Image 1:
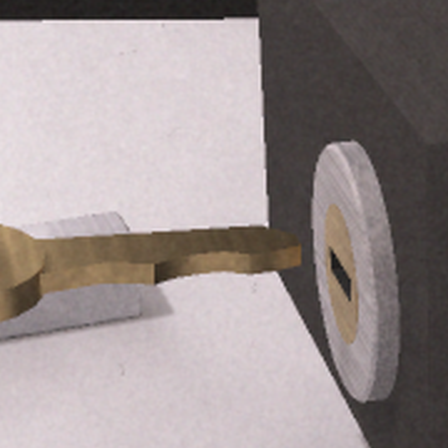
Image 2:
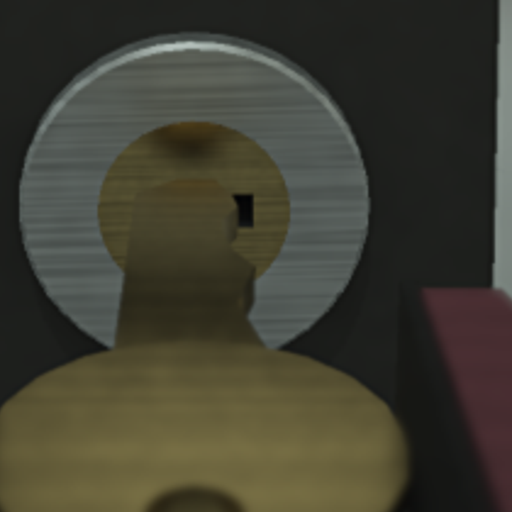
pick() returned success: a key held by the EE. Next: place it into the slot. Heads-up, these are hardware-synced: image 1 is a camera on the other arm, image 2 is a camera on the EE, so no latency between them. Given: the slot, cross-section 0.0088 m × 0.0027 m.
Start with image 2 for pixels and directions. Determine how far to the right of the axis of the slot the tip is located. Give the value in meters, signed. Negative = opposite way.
0.0002

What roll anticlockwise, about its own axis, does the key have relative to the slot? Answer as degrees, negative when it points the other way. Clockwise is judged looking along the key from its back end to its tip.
-2

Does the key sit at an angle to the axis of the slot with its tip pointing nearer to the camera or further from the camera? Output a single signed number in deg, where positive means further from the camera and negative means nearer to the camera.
4

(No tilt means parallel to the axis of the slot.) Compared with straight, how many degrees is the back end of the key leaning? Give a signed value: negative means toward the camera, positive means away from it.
-4°

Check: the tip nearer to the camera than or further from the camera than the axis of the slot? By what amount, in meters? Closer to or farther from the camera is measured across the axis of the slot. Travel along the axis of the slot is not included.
nearer, 0.0034 m

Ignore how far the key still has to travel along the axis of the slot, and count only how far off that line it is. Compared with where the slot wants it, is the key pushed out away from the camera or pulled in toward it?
Pulled in
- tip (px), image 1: [298, 249]
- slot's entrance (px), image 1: [341, 274]
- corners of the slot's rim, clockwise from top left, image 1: [330, 245], [351, 279], [351, 304], [331, 269]
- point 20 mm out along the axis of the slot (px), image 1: [145, 300]
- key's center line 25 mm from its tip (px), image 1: [47, 266]
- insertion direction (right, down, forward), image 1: [0.98, -0.14, 0.14]
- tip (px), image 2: [196, 193]
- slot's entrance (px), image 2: [194, 212]
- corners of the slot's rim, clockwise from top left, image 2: [133, 196], [253, 193], [253, 227], [135, 230]
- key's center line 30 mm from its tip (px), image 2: [195, 421]
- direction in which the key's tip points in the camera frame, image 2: [0.00, -0.14, 0.99]
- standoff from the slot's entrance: 0.0043 m
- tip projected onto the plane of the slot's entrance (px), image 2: [196, 169]
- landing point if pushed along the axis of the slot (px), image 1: [340, 244]
